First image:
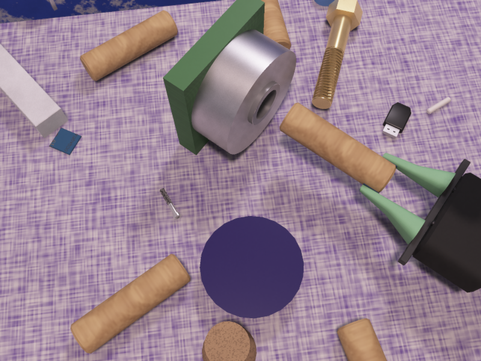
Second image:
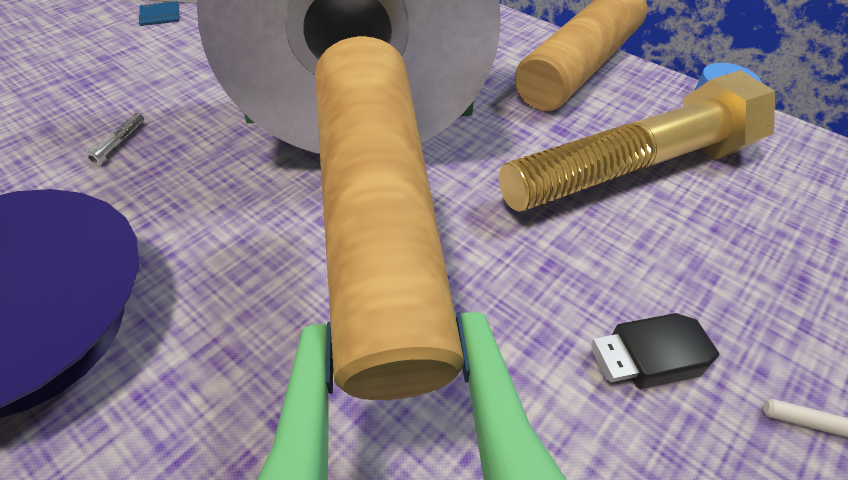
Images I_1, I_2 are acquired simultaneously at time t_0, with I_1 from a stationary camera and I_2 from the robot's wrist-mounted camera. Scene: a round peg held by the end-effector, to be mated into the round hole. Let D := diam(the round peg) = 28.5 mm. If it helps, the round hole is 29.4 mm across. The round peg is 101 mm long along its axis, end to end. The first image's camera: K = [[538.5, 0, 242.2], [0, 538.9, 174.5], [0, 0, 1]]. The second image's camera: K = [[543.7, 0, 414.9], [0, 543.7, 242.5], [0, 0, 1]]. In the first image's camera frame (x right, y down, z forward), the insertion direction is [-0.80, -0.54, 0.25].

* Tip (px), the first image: (287, 115)

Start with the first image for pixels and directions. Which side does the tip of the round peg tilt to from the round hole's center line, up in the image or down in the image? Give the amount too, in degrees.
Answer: 1.0° up
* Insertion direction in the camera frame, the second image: [-0.09, -0.74, 0.66]
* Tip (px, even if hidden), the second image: (360, 71)
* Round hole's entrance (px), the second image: (347, 32)
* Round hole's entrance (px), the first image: (266, 104)
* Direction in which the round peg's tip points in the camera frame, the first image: [-0.83, -0.55, 0.09]

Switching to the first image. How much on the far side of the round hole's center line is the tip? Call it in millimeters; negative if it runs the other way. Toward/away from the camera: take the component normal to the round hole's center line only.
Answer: 4.6

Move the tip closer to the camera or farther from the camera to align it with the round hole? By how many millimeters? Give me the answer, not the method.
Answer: 4.6 mm closer
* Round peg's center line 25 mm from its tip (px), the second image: (368, 129)
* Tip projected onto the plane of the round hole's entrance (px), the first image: (268, 103)
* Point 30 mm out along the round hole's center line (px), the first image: (295, 122)
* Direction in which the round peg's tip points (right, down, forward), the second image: [-0.14, -0.83, 0.54]
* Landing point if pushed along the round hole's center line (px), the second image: (359, 40)
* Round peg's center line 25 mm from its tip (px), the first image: (311, 131)

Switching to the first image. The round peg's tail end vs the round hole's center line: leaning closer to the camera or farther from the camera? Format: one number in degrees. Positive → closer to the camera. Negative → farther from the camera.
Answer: -9.3

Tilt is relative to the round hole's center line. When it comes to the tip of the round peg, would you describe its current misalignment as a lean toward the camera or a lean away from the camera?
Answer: Toward

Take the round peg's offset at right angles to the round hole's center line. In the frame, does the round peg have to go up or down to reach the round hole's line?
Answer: It has to go down in the frame.

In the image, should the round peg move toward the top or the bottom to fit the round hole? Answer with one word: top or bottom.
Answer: bottom

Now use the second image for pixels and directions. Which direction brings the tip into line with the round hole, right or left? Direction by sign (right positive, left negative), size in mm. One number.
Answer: -3.8

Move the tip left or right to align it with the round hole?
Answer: Left
